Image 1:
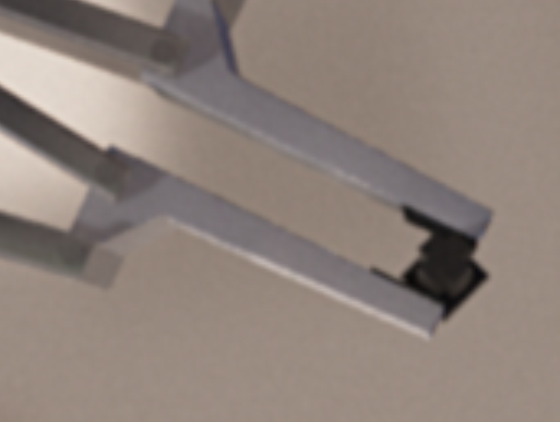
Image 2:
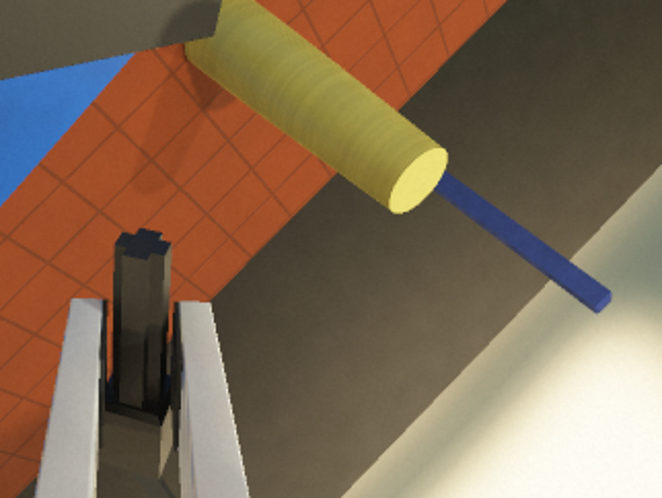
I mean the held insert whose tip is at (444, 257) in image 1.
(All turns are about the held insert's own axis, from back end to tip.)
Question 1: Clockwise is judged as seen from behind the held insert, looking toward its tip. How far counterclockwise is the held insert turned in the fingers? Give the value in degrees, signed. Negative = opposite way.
18.6
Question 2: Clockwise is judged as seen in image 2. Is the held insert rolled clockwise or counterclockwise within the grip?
clockwise
